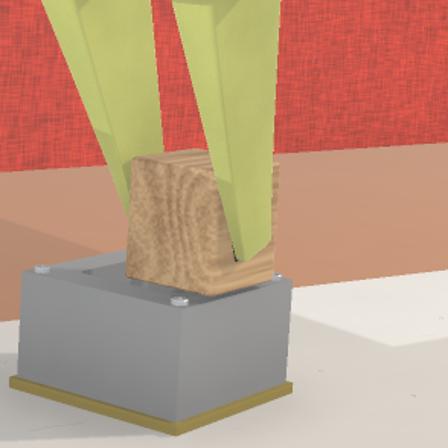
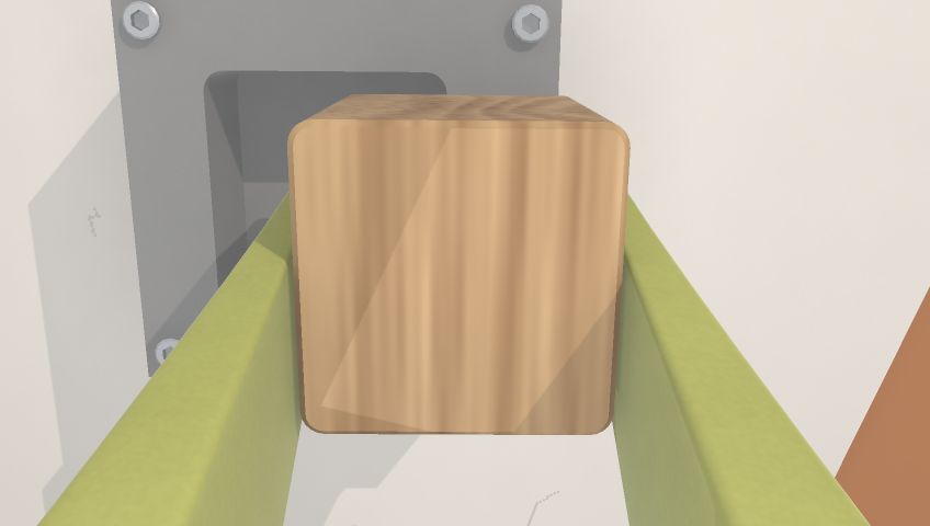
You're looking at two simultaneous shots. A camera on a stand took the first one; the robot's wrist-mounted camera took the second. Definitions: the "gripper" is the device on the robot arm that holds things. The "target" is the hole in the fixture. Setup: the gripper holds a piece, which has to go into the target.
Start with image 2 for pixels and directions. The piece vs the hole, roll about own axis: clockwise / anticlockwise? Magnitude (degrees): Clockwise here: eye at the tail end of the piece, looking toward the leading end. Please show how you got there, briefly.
Across its leading end, its midline runs from (346, 212) to (570, 213)
Matched to the hole, that would run from (346, 212) to (570, 213)
So it's rolled about 0°
So: 0°
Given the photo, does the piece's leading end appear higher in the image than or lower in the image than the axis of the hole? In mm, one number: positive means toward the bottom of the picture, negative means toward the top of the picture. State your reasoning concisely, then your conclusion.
Leading end at (458, 212), hole at (328, 192)
Gap along the axis ≈ 2.8 mm
Pushed straight in, it lands at (458, 209)
Its miss has a component of 17.8 px toward the bottom of the picture
Scale that way ≈ 5.29 px/mm
Offset = 17.8 / 5.29 = 3.4 mm
So: 3.4
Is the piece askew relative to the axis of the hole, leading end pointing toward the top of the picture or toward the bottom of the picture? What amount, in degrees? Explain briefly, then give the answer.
Leading end at (458, 212)
30 mm back along its center line: (458, 255)
If it were straight, that would be at (458, 255)
The difference has a component of 0.0 px toward the top of the picture
At about 6.52 px/mm, that's 0.0 / 6.52 = 0.0 mm
Its tail end leans asin(0.0 / 30) = 0° that way
So: 0°
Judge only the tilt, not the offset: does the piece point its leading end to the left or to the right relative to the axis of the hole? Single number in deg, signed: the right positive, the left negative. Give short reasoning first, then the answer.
Leading end at (458, 212)
30 mm back along its center line: (458, 255)
If it were straight, that would be at (458, 255)
The difference has a component of 0.0 px to the right
At about 6.75 px/mm, that's 0.0 / 6.75 = 0.0 mm
Its tail end leans asin(0.0 / 30) = 0° that way
So: 0
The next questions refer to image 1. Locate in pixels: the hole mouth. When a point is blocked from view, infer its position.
(155, 273)
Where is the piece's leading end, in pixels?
(199, 278)
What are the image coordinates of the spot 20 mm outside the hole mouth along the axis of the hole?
(158, 224)
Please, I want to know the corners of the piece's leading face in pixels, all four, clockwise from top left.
(124, 277), (189, 262), (272, 280), (210, 296)
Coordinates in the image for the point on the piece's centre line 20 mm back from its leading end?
(202, 227)
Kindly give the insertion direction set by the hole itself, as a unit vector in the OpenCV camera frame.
[-0.06, 0.99, 0.13]
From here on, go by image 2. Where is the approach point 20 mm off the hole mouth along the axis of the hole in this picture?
(310, 214)
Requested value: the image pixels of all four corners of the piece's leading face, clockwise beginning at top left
(343, 98), (574, 100), (565, 318), (350, 317)
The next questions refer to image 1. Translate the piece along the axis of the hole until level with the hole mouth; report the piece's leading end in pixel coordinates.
(199, 286)
